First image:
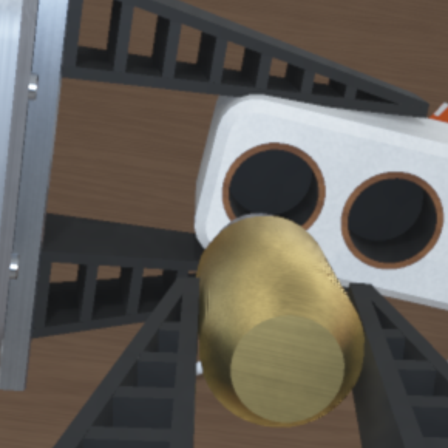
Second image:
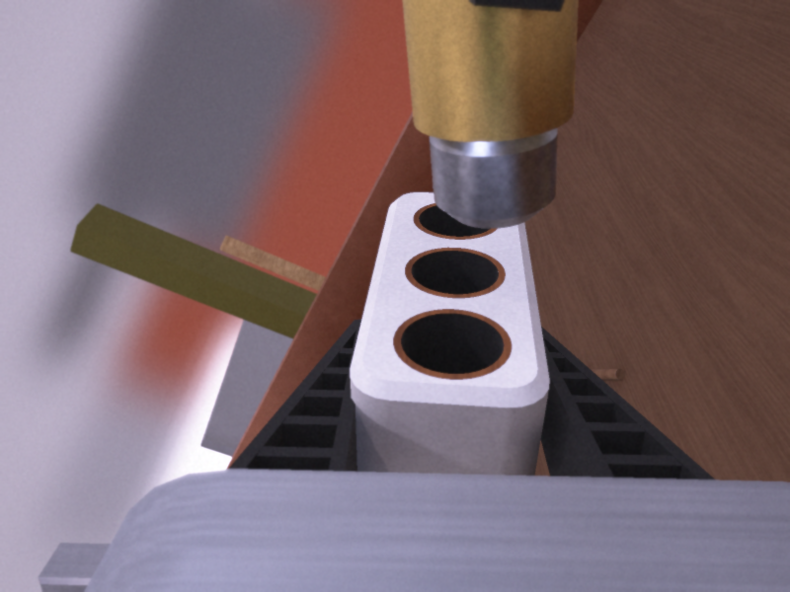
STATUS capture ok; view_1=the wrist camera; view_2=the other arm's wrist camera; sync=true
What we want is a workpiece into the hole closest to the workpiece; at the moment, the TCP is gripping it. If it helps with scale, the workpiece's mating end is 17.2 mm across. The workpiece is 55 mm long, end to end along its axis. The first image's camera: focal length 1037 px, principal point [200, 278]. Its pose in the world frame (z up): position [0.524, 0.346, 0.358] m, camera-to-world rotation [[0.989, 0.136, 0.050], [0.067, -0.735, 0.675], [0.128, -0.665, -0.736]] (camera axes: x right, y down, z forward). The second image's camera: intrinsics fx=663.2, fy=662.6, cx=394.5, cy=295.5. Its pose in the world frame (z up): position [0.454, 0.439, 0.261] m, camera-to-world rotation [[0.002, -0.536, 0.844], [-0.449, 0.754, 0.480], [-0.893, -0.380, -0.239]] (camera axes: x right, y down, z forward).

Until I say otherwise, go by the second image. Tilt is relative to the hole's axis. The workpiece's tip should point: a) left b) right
a
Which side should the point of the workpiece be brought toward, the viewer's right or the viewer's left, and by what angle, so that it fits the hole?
The viewer's left, 5.9°
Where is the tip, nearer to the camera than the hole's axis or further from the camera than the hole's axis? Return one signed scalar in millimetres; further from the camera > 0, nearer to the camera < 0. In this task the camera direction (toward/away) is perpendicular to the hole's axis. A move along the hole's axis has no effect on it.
-3.2
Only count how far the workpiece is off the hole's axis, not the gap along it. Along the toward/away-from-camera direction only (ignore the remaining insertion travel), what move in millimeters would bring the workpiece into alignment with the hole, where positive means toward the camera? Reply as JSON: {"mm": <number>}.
{"mm": -3.2}
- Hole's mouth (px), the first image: [273, 193]
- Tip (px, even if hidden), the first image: [256, 259]
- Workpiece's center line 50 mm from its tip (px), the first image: [284, 357]
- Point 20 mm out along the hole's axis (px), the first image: [280, 225]
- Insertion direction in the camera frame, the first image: [0.00, -0.36, 0.93]
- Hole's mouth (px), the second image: [452, 341]
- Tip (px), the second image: [494, 209]
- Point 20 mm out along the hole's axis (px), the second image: [458, 237]
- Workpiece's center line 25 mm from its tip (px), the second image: [489, 27]
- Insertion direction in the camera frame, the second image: [0.00, 0.84, 0.54]
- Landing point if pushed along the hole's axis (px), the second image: [481, 355]
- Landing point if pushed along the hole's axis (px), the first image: [250, 213]
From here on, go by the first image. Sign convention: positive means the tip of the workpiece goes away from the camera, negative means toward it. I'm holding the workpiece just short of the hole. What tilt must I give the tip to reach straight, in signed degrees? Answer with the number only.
-5.5
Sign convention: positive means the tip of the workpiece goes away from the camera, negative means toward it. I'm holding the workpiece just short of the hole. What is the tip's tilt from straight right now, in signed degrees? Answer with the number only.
5.5
